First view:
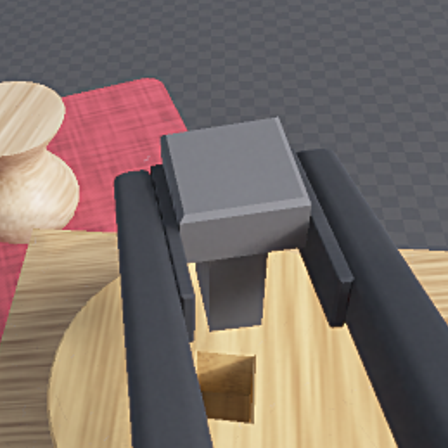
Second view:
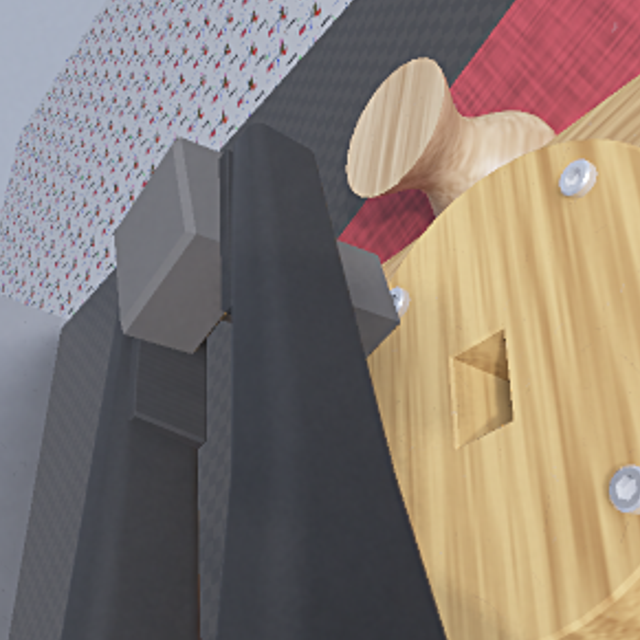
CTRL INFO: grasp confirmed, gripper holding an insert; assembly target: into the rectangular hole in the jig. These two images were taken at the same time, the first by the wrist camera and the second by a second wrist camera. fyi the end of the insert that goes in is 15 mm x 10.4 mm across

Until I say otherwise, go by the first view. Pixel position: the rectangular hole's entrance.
(223, 384)
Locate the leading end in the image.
(227, 300)
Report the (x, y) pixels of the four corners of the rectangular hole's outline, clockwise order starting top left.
(197, 350), (253, 355), (251, 422), (191, 415)
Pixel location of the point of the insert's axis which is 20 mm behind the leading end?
(229, 241)
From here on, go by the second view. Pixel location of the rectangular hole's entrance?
(479, 386)
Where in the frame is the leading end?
(374, 310)
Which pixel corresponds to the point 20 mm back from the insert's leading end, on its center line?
(271, 275)
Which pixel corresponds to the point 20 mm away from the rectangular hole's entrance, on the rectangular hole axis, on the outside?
(385, 347)
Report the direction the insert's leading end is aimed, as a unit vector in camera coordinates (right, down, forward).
[0.85, 0.28, 0.45]
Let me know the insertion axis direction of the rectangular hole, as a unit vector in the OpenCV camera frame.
[0.84, 0.35, 0.41]
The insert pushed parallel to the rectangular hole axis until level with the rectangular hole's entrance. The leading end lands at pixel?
(477, 353)
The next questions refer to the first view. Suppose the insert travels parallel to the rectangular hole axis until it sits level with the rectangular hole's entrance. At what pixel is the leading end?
(225, 360)
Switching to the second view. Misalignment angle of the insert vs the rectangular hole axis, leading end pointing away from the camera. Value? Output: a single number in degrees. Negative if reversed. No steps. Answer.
2.5
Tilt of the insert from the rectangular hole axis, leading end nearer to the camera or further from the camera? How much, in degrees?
further, 2.5°
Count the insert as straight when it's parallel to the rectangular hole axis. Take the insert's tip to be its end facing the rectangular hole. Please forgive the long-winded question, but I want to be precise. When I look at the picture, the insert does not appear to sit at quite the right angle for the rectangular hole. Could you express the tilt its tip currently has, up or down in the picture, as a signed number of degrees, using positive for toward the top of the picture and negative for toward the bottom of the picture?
+3.6°
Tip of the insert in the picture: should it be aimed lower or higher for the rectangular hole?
lower
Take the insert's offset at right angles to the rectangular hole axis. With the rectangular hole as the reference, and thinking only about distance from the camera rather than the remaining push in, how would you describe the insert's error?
Further from the camera than the target
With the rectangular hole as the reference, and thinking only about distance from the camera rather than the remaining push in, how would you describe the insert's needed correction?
Closer to the camera
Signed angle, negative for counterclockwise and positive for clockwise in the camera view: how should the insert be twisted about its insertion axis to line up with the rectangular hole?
14.4°
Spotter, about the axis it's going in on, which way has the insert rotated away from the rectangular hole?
Counterclockwise
